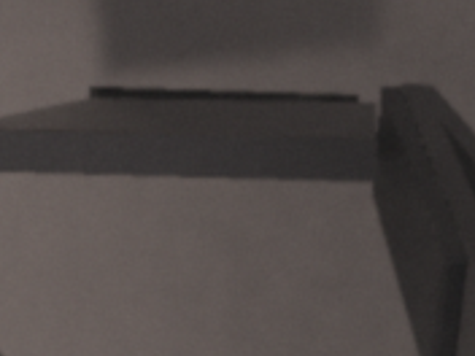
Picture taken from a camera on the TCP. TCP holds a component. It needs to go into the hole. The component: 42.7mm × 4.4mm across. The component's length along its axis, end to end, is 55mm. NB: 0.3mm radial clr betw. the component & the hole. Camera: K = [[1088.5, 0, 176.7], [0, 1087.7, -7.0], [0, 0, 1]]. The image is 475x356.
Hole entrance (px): [223, 105]
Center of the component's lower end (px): [228, 115]
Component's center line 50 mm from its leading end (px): [164, 149]
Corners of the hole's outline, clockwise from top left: [89, 85], [358, 94], [357, 124], [88, 116]
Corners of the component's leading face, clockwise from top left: [88, 98], [375, 102], [376, 132], [88, 127]
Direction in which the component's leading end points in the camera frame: [0.18, 0.04, 0.98]
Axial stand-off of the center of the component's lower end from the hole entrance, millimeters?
Unclear when looking along the axis: roughly 3 to 22 mm. A look from the side would settle it.
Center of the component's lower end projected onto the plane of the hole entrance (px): [224, 103]
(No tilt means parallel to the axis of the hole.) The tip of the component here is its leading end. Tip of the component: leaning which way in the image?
Right
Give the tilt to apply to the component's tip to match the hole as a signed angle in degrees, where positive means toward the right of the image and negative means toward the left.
-10.4°
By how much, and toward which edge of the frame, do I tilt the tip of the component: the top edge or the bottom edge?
3.1° toward the top edge
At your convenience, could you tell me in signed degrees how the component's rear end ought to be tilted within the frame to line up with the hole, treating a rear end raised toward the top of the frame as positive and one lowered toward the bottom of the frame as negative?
-3.1°
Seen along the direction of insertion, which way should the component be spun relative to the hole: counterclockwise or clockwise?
It should be spun clockwise.
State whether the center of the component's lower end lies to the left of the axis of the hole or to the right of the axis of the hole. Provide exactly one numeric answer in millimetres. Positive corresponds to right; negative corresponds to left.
0
